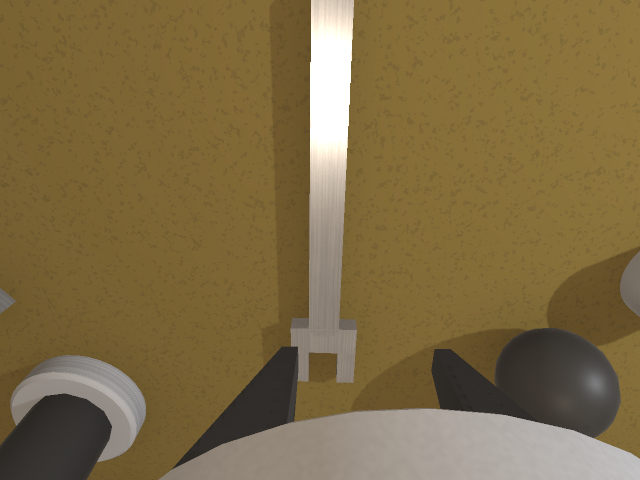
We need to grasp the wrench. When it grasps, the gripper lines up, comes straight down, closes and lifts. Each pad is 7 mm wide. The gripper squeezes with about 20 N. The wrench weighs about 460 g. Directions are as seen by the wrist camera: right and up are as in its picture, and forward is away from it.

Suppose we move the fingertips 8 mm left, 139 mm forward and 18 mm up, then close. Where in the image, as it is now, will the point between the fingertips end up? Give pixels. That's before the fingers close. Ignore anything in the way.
(326, 260)

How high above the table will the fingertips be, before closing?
8 mm

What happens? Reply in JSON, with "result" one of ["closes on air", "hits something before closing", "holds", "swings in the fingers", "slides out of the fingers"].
{"result": "holds"}

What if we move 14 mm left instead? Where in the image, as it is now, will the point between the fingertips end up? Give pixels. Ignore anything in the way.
(312, 358)

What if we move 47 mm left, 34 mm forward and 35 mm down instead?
(219, 431)

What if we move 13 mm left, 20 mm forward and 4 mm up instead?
(316, 327)

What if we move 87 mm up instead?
(365, 27)
